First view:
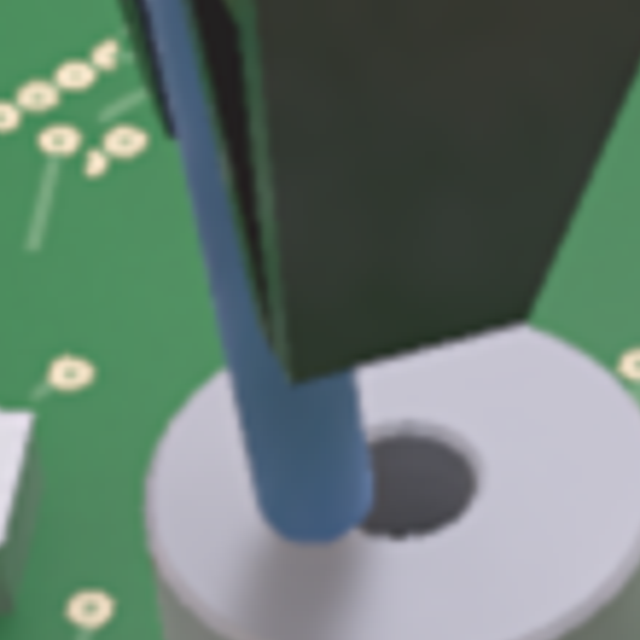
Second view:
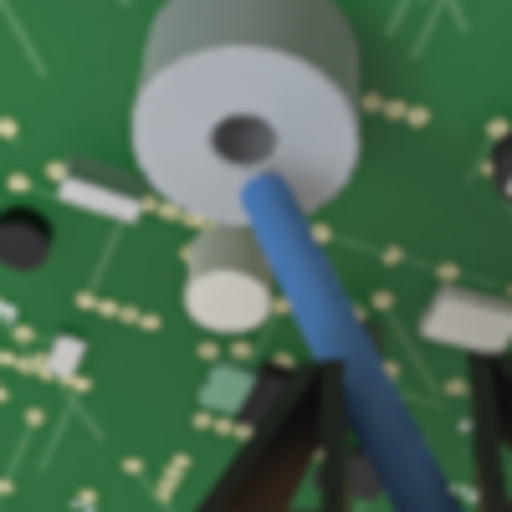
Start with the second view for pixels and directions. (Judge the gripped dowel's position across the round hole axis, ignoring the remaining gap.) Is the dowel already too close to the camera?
No
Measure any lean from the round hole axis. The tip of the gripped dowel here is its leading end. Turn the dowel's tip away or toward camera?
away
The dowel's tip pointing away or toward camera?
toward
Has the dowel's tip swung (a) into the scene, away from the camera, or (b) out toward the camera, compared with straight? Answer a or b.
b
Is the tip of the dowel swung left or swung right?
It's swung left.
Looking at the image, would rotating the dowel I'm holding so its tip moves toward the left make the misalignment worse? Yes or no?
Yes
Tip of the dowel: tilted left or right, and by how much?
Left by 21.0°
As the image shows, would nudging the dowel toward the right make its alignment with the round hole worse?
Yes
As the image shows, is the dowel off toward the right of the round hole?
Yes
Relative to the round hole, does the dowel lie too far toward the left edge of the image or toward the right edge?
It lies too far toward the right edge.
